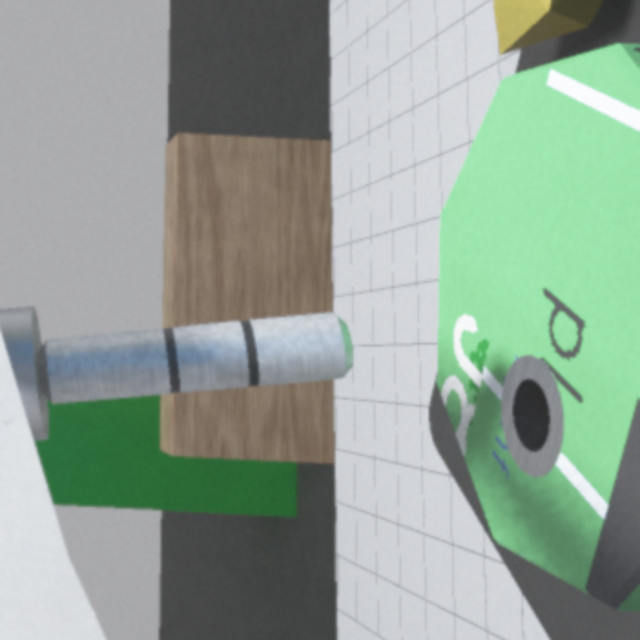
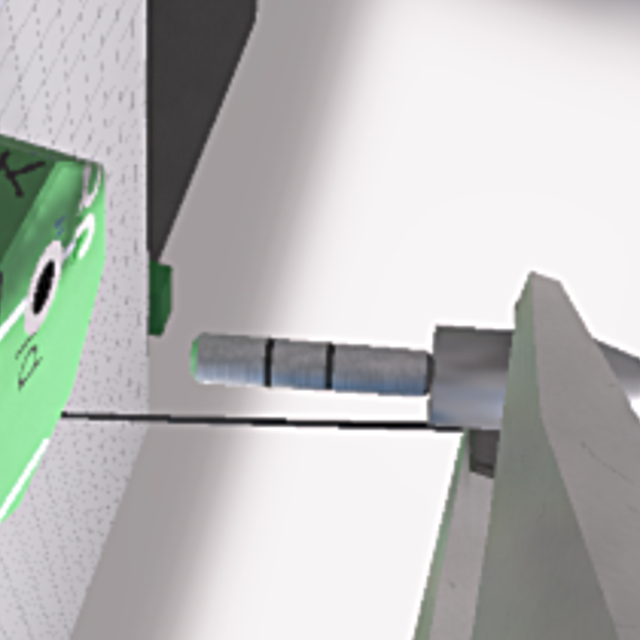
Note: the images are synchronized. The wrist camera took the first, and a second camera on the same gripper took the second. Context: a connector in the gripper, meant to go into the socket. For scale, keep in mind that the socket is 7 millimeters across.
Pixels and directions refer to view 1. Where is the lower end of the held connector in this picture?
(347, 344)
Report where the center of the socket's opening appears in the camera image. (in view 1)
(531, 415)
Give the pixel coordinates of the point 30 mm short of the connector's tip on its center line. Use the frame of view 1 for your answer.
(40, 372)
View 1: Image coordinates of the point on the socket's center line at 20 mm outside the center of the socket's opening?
(326, 404)
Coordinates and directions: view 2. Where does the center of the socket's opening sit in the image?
(43, 287)
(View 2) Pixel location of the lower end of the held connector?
(193, 357)
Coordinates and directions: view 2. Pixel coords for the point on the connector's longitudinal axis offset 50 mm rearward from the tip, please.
(583, 385)
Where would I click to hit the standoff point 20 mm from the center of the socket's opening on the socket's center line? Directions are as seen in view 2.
(212, 334)
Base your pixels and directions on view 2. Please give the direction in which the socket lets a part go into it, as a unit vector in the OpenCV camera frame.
[-0.95, -0.27, -0.18]
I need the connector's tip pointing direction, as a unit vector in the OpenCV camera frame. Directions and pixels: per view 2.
[-0.99, -0.08, -0.13]
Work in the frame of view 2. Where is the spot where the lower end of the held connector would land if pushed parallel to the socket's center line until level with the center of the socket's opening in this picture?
(45, 316)
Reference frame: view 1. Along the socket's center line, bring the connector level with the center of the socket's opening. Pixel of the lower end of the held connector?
(532, 353)
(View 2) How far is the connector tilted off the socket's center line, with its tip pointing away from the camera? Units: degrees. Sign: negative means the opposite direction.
3
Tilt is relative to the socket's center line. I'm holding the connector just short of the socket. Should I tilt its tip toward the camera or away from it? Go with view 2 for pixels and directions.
Toward the camera.
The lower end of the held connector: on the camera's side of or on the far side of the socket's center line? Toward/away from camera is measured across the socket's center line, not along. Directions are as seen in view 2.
far side
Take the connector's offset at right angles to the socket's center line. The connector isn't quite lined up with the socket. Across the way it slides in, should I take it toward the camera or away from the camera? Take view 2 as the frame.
toward
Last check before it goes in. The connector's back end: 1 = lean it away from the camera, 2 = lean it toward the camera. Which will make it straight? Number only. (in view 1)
2
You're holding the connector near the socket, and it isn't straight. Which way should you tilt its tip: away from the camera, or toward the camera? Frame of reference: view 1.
away
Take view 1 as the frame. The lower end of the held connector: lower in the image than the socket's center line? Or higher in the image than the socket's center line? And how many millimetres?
higher, 5.9 mm
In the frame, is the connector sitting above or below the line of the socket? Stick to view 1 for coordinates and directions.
Above
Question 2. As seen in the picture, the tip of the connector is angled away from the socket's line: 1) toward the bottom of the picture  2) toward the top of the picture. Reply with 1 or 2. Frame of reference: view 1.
2
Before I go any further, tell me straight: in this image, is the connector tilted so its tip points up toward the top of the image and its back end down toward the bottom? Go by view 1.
Yes
